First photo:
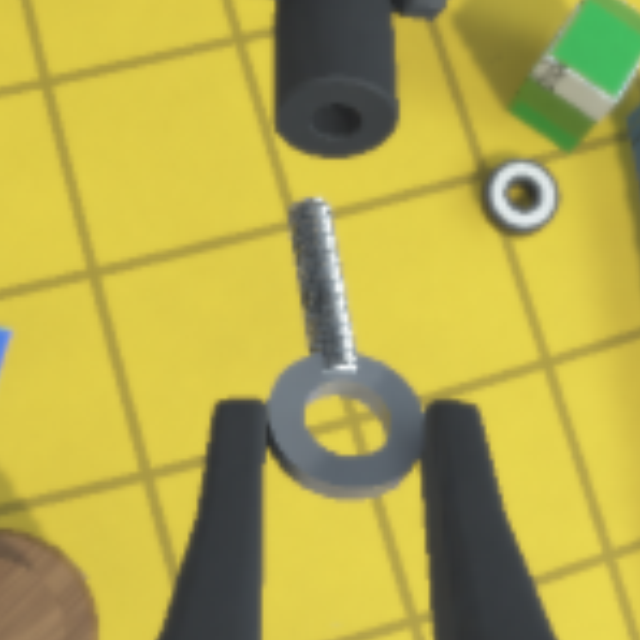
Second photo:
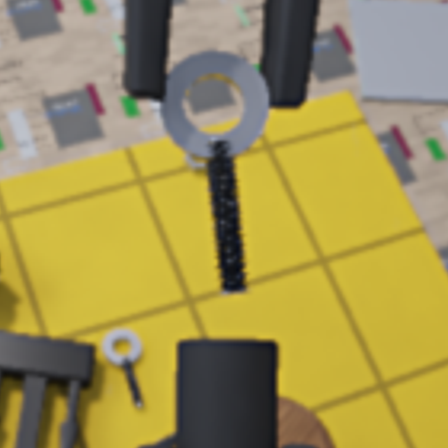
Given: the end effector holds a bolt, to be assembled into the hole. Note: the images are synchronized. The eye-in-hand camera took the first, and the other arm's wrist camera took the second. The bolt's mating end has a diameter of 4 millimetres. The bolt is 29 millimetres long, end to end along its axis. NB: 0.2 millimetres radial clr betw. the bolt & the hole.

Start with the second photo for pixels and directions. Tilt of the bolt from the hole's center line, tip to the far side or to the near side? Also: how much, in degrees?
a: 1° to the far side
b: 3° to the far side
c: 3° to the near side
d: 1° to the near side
b
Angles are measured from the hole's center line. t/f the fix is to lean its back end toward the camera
false
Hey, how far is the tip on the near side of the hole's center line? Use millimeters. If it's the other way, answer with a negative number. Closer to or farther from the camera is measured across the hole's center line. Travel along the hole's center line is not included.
-6.0
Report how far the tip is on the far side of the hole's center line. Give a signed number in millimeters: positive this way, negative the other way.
6.0
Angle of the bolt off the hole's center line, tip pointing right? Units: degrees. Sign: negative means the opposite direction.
7
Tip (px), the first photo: (308, 210)
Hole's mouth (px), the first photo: (335, 121)
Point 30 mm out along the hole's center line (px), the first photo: (340, 419)
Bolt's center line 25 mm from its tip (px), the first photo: (349, 454)
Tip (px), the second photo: (235, 294)
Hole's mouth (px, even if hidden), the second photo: (227, 340)
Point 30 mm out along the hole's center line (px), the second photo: (229, 75)
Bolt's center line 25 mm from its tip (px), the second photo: (211, 83)
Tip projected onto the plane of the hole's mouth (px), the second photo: (234, 343)
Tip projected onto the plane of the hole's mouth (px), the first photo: (308, 161)
